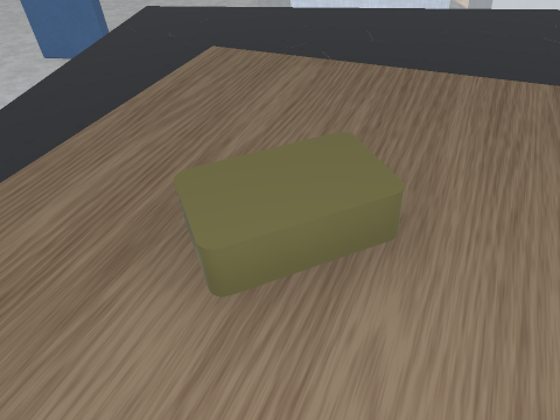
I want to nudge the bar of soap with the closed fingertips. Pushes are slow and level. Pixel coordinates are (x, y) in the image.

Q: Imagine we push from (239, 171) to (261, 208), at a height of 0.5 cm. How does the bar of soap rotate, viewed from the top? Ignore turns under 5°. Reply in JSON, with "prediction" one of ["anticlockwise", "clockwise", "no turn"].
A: {"prediction": "anticlockwise"}
